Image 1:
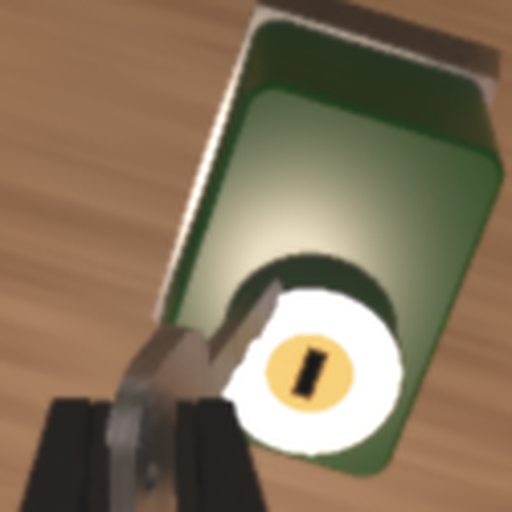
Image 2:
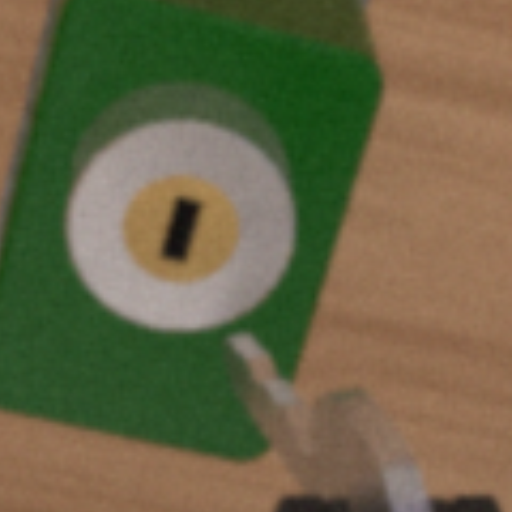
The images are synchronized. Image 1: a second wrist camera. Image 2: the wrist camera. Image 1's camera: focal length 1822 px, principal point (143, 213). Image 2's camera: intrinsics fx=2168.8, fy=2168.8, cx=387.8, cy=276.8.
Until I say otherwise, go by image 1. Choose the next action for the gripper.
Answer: Swing the grasped item's back end 15 degrees to the right, pivoting on its tip. Twist it 17 degrees clockwise, as seen from its back end. Move the grasped item 5 mm to the right and 13 mm away from the viewer. Then push it straight in.

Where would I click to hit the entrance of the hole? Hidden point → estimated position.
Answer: (309, 373)

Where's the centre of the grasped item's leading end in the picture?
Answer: (272, 293)

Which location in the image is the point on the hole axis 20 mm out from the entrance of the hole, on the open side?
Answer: (309, 441)

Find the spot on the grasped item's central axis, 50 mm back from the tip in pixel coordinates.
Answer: (146, 463)

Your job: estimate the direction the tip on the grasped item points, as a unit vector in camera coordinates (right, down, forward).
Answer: [0.35, -0.35, 0.87]

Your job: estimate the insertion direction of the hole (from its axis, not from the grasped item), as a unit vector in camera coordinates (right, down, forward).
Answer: [0.09, -0.36, 0.93]

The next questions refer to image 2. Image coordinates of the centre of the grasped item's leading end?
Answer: (233, 345)

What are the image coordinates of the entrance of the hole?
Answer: (180, 229)

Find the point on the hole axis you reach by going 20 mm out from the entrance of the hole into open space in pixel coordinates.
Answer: (181, 303)

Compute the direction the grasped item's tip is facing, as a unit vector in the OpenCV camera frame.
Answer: [-0.35, -0.38, 0.86]

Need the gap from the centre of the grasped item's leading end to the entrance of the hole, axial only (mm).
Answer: 3 mm

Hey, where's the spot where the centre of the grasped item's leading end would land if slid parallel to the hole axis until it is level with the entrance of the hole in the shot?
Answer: (232, 334)

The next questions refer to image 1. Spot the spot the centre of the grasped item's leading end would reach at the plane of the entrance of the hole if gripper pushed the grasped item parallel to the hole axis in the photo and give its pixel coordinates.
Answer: (273, 284)

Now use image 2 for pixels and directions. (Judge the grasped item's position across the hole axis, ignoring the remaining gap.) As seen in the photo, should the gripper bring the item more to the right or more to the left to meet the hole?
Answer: It should bring it more to the left.
